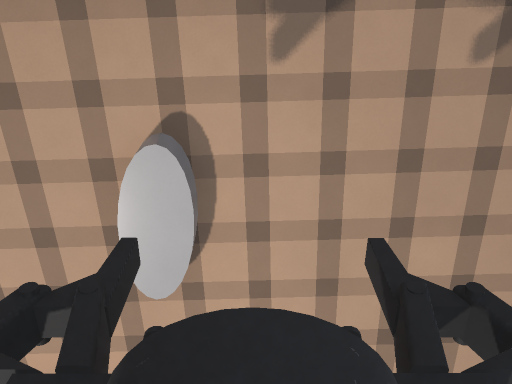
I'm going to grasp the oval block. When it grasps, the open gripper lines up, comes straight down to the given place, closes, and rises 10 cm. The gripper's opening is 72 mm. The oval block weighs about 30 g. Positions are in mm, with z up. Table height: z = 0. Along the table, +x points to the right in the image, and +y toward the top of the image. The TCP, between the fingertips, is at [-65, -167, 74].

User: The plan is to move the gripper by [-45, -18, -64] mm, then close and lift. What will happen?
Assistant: It's held firmly, and lifts cleanly.

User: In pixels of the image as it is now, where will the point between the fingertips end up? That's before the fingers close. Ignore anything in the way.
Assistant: [155, 207]
